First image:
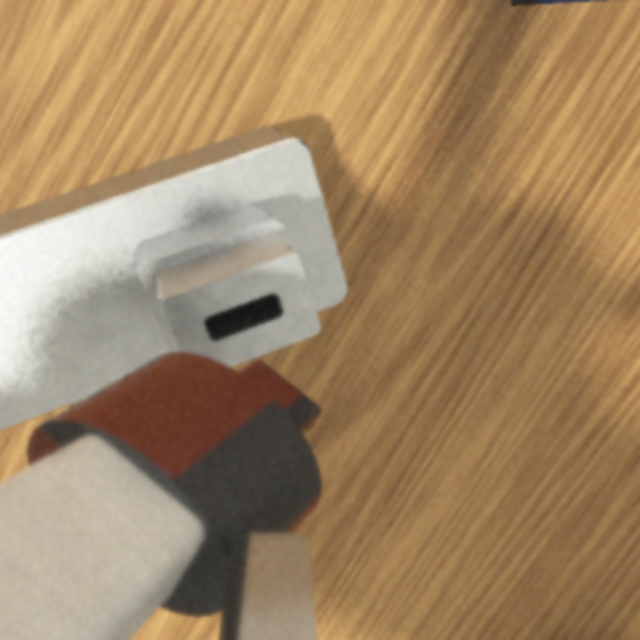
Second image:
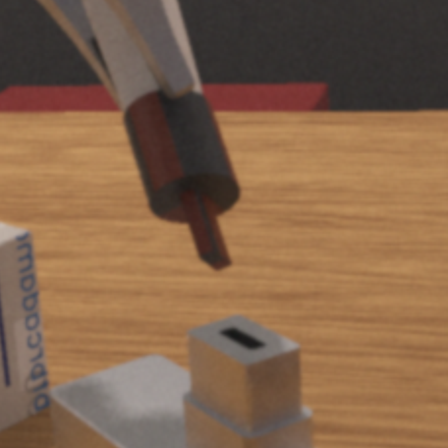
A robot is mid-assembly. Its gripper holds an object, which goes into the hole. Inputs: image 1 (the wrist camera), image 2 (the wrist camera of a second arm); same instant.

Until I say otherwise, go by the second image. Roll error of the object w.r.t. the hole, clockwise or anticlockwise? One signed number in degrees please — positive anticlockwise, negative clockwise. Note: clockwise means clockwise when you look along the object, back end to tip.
-46
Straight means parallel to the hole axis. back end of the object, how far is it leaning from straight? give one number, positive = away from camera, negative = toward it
+41°
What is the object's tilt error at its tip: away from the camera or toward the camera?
The tip is off by 41° toward the camera.
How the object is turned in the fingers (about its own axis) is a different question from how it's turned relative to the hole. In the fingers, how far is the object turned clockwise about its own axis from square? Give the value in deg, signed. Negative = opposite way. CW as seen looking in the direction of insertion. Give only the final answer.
30
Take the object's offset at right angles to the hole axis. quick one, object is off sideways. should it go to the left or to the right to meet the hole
to the right
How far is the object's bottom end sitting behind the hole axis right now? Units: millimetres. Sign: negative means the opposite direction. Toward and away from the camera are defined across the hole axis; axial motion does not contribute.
-3.6
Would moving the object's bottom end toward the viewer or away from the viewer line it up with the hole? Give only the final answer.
away
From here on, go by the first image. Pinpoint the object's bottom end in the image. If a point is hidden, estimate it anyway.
[285, 392]
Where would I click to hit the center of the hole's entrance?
[244, 317]
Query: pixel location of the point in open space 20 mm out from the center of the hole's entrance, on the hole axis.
[271, 360]
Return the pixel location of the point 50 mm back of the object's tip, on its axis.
[28, 599]
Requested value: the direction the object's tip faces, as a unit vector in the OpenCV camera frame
[0.43, -0.40, 0.81]
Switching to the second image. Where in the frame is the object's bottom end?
[216, 262]
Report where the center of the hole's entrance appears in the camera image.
[242, 338]
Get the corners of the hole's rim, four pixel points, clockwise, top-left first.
[216, 332], [233, 326], [268, 345], [251, 350]
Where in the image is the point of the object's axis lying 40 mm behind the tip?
[162, 99]
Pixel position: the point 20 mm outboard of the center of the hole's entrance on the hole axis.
[237, 252]
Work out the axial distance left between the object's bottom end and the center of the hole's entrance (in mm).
19.4 mm
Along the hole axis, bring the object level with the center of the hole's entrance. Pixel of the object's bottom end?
[221, 346]
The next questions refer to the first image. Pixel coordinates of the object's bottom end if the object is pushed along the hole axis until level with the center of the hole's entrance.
[257, 347]
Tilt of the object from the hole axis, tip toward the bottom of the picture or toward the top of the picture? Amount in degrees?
up, 2°
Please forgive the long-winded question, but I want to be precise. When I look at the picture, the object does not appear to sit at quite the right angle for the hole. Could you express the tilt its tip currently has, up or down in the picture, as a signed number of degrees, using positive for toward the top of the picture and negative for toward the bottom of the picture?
+2°
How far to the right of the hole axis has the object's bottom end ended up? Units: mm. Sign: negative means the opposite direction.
2.0
